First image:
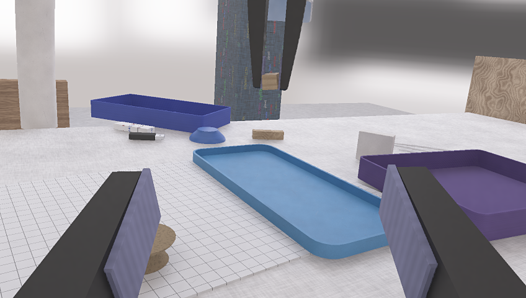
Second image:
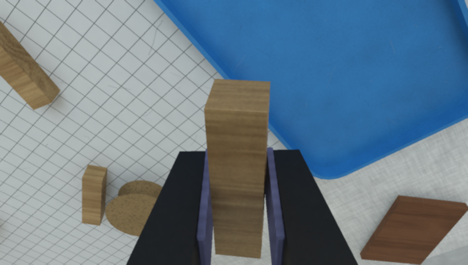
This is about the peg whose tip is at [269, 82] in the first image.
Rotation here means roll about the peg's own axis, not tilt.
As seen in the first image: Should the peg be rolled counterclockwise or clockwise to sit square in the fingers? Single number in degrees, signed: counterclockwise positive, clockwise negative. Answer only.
-7
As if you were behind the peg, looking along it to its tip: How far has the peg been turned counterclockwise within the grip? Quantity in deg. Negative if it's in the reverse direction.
-7
